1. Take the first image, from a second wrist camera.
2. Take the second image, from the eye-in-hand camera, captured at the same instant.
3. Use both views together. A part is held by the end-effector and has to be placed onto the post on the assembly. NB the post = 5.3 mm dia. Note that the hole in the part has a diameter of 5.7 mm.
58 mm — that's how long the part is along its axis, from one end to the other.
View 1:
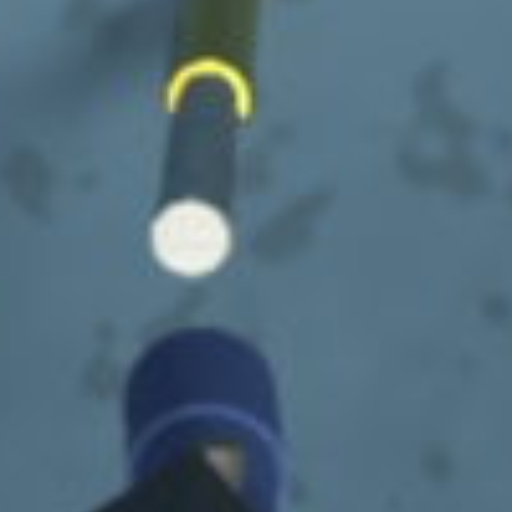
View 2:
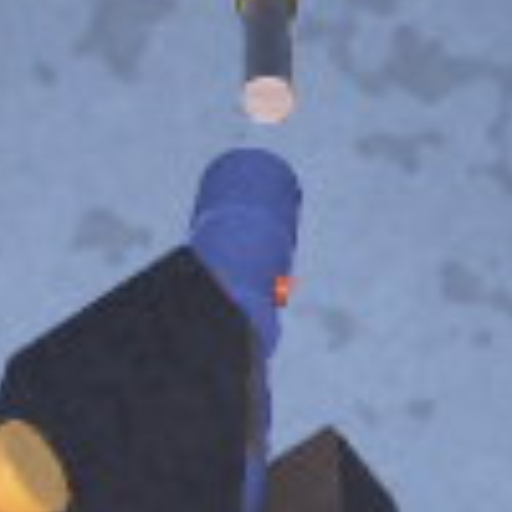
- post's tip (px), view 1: (190, 238)
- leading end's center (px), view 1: (200, 395)
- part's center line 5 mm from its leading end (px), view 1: (202, 429)
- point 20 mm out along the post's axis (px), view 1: (175, 357)
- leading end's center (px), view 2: (249, 193)
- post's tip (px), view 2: (267, 99)
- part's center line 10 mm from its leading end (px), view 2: (240, 244)
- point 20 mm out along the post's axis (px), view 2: (268, 178)
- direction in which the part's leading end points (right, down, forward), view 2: [0.10, -0.36, 0.93]
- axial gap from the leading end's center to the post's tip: 24.5 mm
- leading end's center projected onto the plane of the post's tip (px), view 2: (250, 94)
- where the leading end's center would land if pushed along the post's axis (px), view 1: (215, 245)

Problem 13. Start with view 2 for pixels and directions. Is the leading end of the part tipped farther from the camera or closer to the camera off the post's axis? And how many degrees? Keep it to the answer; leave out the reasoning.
1 degree closer

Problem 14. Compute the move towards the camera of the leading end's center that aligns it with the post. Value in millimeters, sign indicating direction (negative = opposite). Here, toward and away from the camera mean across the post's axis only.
-0.5

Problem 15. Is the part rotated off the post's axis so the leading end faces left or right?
right

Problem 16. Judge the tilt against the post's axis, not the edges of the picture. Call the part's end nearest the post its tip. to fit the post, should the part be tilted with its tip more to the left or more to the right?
left
